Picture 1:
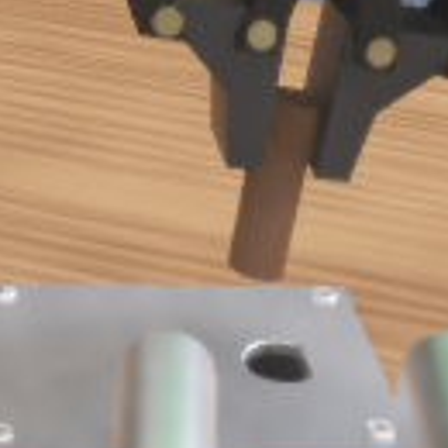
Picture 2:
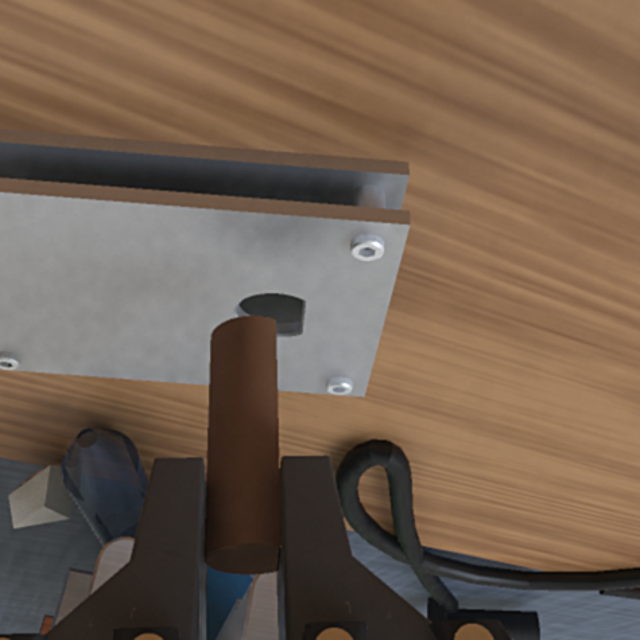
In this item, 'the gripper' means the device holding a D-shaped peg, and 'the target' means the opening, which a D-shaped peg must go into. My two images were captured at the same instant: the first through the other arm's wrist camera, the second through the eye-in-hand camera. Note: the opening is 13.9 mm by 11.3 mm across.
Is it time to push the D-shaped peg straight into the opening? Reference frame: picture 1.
Not yet. Swing the D-shaped peg's tail end 5° left and 3° to the near side, pivoting on its tip. Move the D-shaped peg 6 mm right and 13 mm to the near side. Then slide it straight in.
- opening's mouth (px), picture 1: [281, 360]
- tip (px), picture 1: [259, 268]
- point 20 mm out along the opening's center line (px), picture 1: [294, 264]
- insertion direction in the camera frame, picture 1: [-0.08, 0.82, 0.56]
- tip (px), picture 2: [251, 336]
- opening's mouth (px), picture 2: [276, 316]
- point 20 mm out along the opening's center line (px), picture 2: [266, 425]
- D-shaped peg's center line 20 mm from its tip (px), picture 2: [252, 463]
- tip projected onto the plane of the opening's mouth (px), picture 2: [258, 270]
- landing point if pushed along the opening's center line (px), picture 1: [252, 322]
